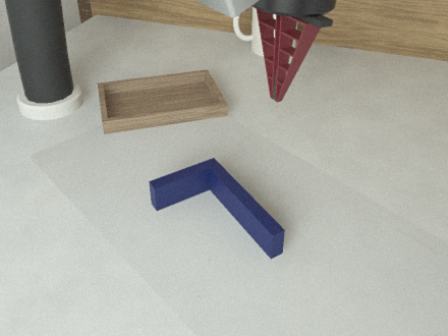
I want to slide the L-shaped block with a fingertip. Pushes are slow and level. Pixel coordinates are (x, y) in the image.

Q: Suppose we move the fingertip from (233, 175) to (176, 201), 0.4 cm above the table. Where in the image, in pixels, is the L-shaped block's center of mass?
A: (219, 197)

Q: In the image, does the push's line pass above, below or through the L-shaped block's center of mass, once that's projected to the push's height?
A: Above it

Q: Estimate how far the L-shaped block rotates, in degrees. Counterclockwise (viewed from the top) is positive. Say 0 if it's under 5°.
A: 37
